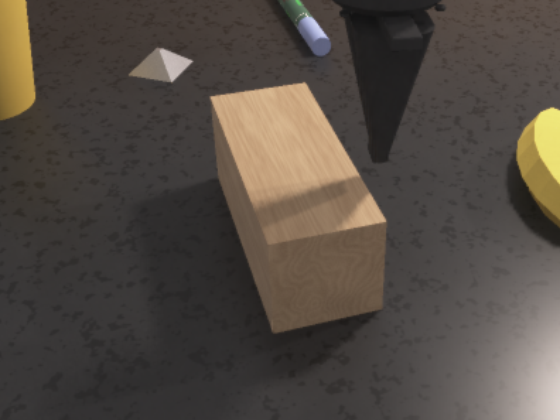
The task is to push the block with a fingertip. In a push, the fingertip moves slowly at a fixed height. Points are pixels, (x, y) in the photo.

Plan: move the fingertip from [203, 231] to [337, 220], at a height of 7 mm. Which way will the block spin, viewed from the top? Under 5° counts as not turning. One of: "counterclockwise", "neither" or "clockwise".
clockwise
